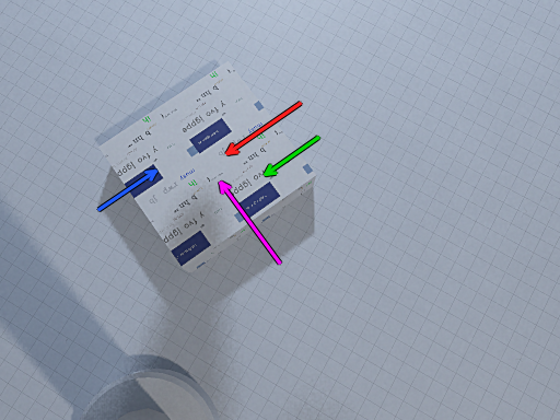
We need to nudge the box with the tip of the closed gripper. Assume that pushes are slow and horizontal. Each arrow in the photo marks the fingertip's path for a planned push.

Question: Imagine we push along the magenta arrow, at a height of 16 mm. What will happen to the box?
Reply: It slides along with almost no turn.
